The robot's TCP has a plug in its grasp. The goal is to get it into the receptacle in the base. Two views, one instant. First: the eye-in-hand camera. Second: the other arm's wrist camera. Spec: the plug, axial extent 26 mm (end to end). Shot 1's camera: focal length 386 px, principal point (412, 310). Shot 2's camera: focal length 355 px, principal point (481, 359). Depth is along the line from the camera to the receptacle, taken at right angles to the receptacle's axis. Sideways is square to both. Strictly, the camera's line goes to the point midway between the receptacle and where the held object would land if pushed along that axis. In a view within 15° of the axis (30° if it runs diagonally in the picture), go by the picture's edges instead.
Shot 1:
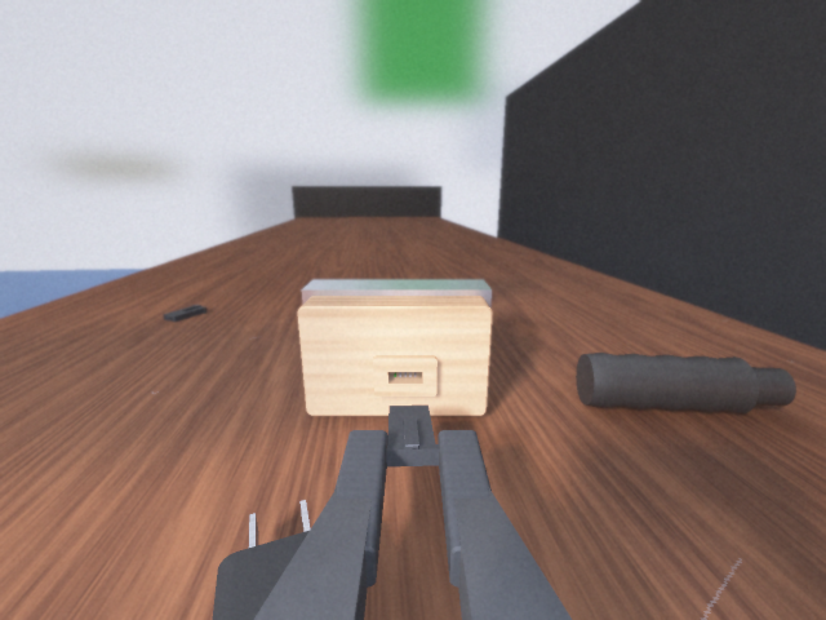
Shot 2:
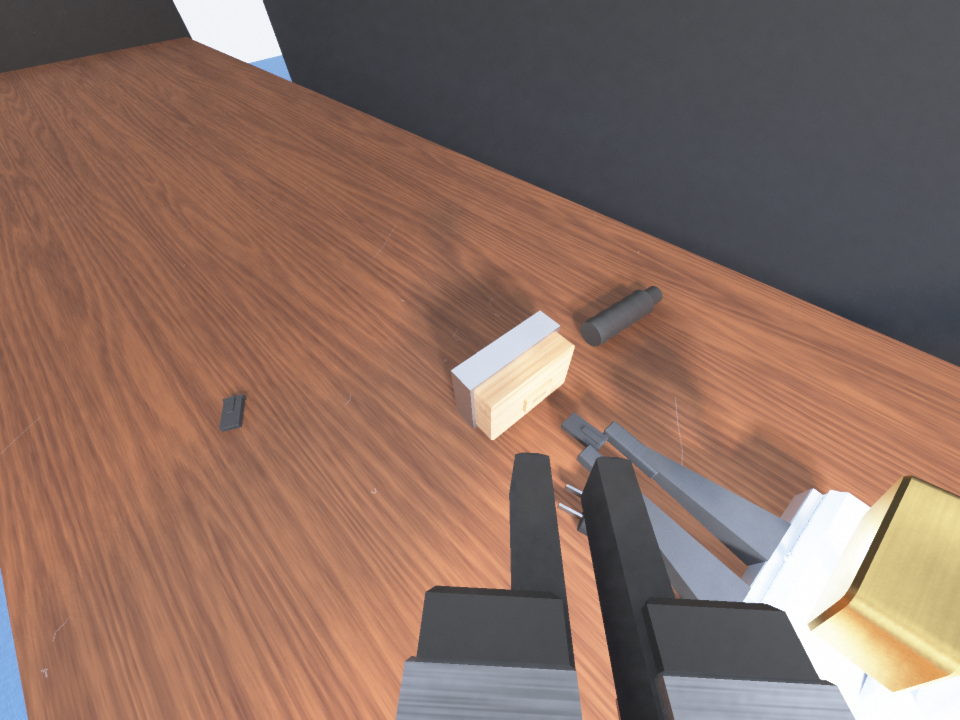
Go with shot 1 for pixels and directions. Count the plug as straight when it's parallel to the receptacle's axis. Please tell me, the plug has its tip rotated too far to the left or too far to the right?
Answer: Too far to the left.

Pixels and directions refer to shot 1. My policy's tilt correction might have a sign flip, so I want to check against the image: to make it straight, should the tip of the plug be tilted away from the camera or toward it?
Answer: The tip should be tilted toward the camera.

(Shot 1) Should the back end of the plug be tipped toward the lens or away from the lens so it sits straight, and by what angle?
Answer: Away from the lens, 5°

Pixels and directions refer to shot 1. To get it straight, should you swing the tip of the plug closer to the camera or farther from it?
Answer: closer

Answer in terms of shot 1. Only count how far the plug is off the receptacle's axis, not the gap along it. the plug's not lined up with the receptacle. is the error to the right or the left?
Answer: to the right

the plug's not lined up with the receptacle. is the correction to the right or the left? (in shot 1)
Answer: to the left

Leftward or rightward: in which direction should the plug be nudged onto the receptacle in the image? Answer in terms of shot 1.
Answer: Leftward
